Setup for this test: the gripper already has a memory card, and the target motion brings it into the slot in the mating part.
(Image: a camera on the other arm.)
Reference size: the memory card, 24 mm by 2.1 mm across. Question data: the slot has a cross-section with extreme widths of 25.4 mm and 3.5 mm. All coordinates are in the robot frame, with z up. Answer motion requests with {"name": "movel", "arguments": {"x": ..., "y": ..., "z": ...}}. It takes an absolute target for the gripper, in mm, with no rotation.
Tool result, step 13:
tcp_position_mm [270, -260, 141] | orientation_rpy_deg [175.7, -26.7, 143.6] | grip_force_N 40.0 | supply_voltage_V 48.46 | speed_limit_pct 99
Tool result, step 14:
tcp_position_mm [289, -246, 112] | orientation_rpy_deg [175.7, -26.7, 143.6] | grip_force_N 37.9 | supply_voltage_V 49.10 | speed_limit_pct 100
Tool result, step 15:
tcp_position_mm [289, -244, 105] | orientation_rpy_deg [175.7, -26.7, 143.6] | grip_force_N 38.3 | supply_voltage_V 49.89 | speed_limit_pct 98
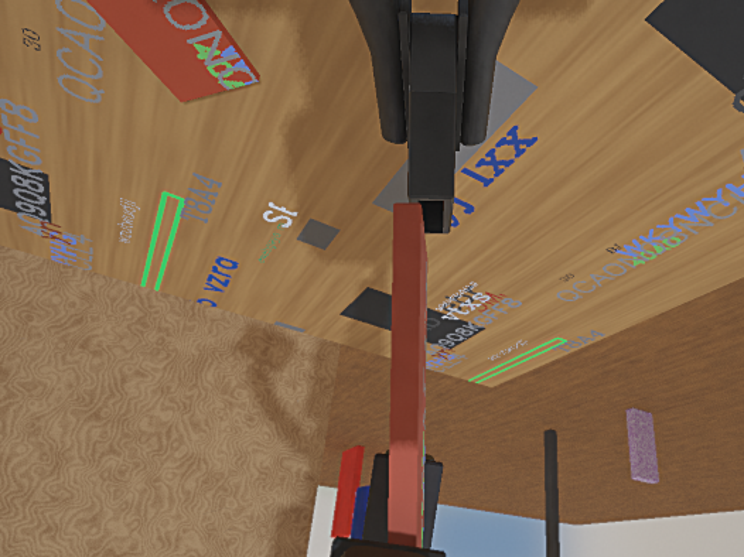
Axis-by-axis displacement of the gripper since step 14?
[0, 2, -7]

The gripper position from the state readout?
[289, -244, 105]

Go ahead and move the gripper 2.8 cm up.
{"name": "movel", "arguments": {"x": 289, "y": -244, "z": 133}}
